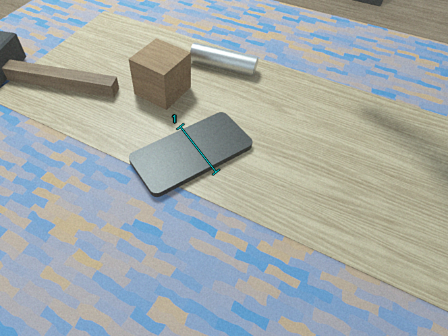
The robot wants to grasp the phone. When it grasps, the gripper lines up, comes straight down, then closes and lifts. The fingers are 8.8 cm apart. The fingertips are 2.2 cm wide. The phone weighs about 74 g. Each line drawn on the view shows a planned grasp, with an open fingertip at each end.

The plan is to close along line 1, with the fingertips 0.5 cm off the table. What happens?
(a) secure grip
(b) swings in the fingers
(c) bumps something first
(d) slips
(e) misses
a
